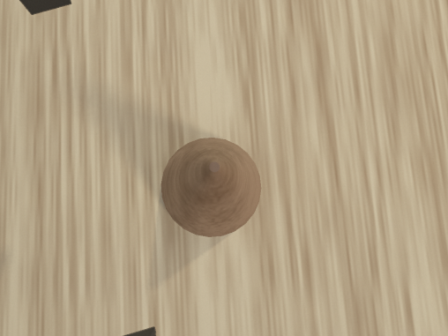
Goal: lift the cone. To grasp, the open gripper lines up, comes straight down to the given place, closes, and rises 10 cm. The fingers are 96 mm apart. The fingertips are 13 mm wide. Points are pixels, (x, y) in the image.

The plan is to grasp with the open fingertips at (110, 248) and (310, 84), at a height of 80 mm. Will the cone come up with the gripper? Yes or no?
No
